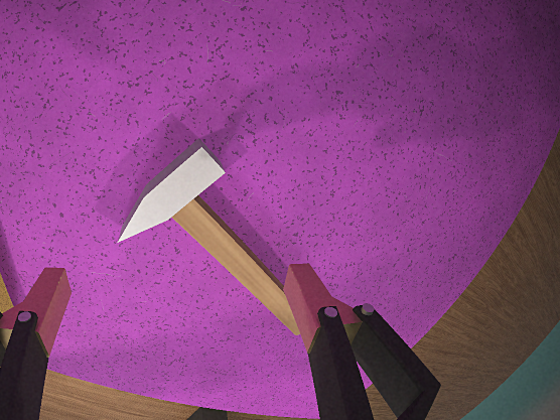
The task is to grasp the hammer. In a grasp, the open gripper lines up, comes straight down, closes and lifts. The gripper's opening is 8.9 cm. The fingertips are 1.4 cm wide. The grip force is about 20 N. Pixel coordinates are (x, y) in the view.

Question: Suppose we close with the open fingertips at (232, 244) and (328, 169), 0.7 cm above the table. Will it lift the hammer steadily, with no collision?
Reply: No
